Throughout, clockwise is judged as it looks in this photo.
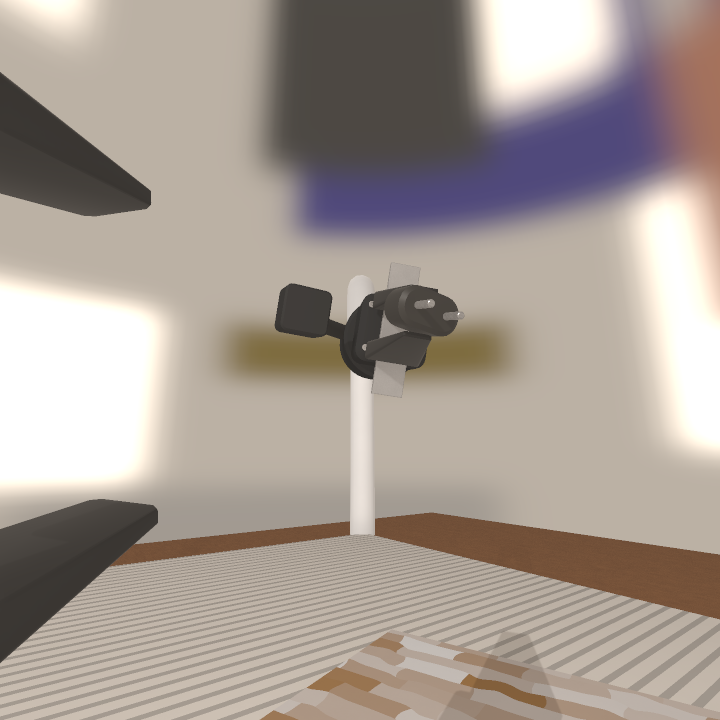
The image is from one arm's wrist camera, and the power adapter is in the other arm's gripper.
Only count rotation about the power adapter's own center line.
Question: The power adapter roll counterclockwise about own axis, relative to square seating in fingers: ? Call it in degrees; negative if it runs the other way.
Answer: -7

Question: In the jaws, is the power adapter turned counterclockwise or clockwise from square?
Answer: clockwise
